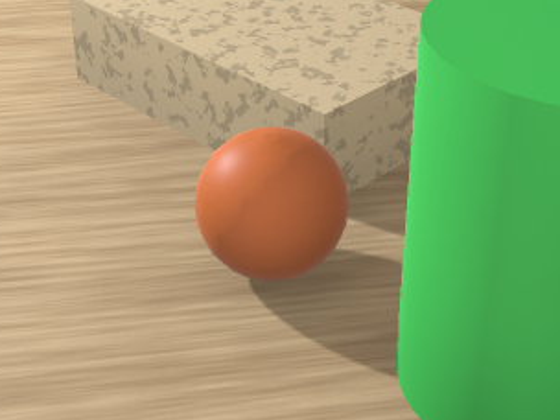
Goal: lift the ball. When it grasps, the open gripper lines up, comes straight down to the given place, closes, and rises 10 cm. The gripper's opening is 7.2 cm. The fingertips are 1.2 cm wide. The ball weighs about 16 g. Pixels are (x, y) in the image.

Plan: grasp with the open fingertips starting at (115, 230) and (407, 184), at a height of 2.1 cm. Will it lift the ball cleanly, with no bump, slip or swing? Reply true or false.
true
